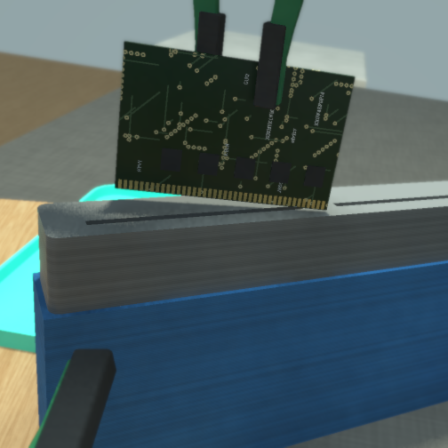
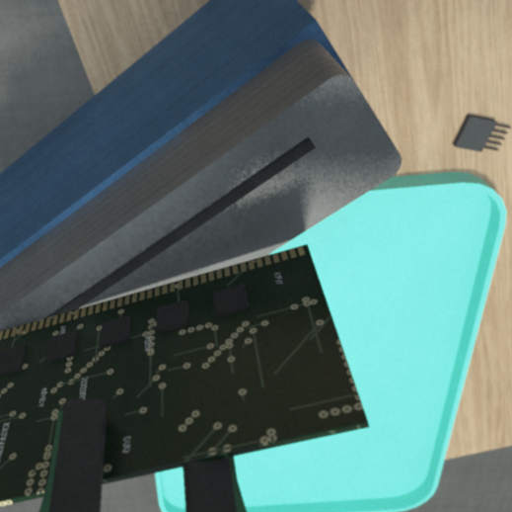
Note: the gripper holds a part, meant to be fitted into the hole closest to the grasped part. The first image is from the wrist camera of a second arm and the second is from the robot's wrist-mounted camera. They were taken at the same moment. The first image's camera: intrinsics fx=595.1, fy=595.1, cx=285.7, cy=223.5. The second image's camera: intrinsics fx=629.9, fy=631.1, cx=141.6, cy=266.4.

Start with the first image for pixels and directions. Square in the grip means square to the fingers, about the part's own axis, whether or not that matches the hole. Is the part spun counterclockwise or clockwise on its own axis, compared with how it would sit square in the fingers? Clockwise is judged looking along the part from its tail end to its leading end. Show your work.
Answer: Across its leading end, its midline runs from (119, 188) to (321, 209)
Square in the fingers, that would run from (129, 176) to (322, 222)
So it's rolled about 21° counterclockwise
=> Counterclockwise

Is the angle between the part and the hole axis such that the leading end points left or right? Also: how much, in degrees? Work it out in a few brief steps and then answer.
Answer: Leading end at (224, 199)
50 mm back along its center line: (242, 72)
If it were straight, that would be at (237, 71)
The difference has a component of 5.4 px right
At about 2.78 px/mm, that's 5.4 / 2.78 = 1.9 mm
Its tail end leans asin(1.9 / 50) = 2° that way, so its leading end points left
=> Left, 2 deg

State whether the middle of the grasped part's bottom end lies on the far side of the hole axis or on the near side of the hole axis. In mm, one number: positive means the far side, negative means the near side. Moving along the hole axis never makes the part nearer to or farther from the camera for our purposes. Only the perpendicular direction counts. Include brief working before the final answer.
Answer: The first image: leading end at (224, 199), hole at (203, 214)
The second image: leading end at (143, 292), hole at (160, 245)
Let g be the gap along the axis, d the offset away from the first image's camera, and s the offset to the right in the first image
s ≈ 7.5 mm
In the first image it looks 6.7 mm out along the axis: 0.92 g + 0.4 d - 0.01 s = 6.7
In the second image it looks 11.6 mm out along the axis: 0.53 g + 0.83 d + 0.18 s = 11.6
Solving: g = 2.8 mm, d = 10.6 mm
=> 10.6

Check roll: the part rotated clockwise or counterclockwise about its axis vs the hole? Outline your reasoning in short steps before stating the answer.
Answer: Across its leading end, its midline runs from (119, 188) to (321, 209)
Matched to the hole, that would run from (122, 201) to (311, 197)
So it's rolled about 18° clockwise
=> Clockwise

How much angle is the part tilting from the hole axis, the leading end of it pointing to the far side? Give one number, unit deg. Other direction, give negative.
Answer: -1

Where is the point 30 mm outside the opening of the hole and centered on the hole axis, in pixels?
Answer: (209, 138)

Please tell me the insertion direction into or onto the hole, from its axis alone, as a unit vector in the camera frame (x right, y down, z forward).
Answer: [-0.13, 0.91, 0.40]

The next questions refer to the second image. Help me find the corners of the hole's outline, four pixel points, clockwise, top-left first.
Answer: (31, 326), (307, 137), (314, 148), (40, 334)

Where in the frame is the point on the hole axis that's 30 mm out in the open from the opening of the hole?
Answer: (165, 322)

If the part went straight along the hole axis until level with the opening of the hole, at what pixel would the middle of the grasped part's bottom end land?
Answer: (143, 286)

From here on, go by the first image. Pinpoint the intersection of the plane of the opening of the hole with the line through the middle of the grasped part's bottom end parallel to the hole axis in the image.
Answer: (223, 205)

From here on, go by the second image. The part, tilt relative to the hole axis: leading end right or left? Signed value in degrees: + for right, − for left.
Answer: 2

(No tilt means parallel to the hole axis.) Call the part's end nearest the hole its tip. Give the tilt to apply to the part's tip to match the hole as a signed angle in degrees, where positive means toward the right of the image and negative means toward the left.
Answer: -2°
